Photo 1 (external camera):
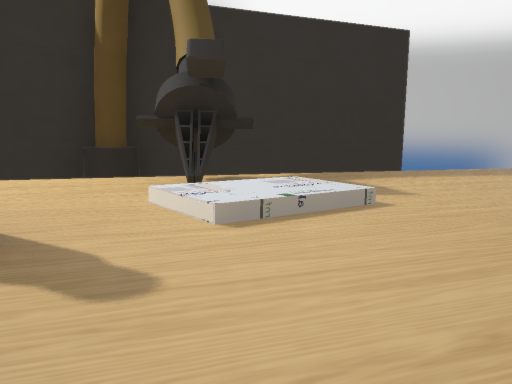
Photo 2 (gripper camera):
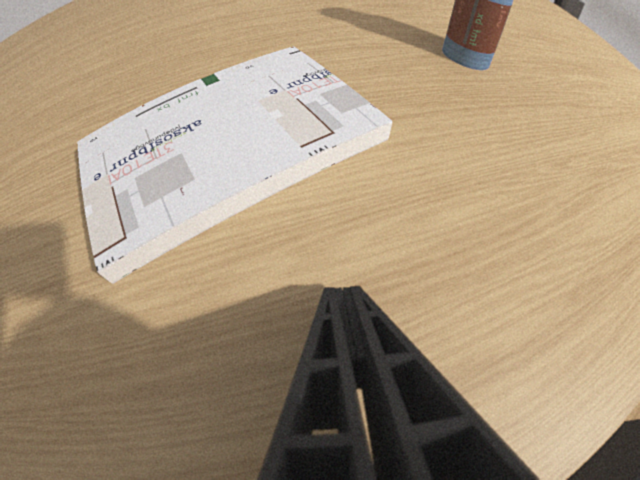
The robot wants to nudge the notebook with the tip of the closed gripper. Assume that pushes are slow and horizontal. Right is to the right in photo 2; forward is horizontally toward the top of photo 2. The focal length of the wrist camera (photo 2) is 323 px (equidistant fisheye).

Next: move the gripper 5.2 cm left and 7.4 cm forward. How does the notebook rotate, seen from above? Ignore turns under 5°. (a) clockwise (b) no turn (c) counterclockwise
b

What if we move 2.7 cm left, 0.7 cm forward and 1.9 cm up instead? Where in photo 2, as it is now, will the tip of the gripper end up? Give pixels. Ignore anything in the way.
(252, 255)
